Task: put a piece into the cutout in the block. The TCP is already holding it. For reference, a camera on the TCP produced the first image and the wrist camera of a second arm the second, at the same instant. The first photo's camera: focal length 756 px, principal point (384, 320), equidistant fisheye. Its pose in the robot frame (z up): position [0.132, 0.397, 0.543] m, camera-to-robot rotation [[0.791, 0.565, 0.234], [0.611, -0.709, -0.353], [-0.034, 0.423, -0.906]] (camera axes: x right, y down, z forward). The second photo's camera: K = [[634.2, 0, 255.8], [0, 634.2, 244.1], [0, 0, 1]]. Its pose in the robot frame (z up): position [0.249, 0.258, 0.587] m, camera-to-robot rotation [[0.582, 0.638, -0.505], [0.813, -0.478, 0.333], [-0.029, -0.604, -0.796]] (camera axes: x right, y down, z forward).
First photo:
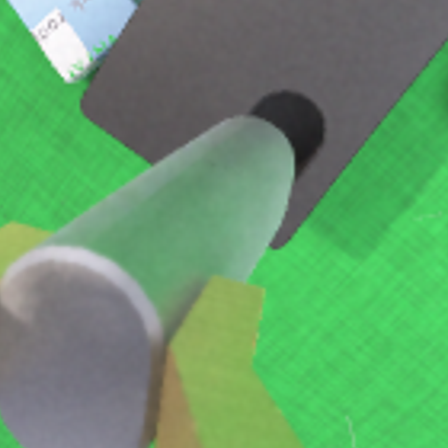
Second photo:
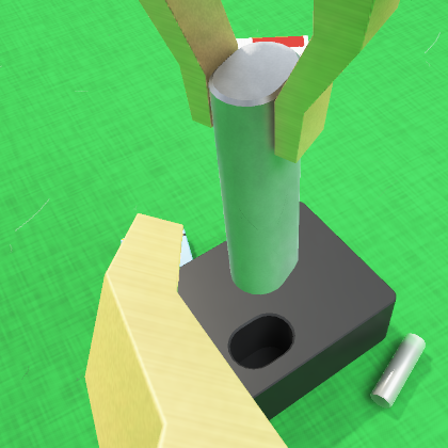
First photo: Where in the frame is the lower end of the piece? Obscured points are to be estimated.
(243, 181)
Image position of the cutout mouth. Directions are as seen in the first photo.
(277, 141)
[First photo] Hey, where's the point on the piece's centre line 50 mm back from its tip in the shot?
(175, 253)
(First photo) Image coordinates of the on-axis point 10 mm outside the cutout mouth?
(271, 148)
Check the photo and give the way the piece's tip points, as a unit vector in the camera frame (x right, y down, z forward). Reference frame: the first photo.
[0.05, -0.40, 0.91]
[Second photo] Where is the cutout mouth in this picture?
(261, 340)
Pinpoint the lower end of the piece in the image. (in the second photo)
(264, 265)
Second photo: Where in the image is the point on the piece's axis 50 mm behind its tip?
(260, 176)
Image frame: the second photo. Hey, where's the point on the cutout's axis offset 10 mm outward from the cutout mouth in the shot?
(261, 329)
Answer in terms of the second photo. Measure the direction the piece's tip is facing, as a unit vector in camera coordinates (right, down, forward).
[0.04, 0.62, 0.78]
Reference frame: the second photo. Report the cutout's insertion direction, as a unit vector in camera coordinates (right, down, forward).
[0.03, 0.60, 0.80]
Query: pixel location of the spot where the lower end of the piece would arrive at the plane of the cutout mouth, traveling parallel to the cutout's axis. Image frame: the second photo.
(267, 336)
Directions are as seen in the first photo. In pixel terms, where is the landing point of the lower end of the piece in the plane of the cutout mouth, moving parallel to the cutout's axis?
(283, 133)
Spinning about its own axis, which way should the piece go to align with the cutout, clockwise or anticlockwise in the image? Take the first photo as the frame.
It should go clockwise.
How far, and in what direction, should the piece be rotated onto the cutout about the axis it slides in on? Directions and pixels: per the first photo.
22 degrees clockwise
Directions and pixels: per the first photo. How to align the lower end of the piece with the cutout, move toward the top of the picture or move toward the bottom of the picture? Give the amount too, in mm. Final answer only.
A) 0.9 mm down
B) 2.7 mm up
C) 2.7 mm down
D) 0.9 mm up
C
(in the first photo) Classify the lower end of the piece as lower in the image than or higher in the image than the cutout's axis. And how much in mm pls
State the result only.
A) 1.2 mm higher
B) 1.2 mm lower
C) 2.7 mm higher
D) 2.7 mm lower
C
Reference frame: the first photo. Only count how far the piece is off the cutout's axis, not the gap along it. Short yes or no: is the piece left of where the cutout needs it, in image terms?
No
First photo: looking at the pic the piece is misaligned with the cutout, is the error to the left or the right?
to the right
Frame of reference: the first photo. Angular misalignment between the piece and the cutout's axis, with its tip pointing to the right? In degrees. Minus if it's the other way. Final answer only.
1
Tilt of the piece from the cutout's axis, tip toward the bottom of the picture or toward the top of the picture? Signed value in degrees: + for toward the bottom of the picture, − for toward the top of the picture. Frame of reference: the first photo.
1
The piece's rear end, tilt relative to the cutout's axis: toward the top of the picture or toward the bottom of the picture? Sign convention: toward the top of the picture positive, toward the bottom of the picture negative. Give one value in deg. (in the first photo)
1
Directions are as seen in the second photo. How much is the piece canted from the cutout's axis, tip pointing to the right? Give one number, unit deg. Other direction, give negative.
0
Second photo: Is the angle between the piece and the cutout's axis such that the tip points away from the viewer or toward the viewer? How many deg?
toward, 1°
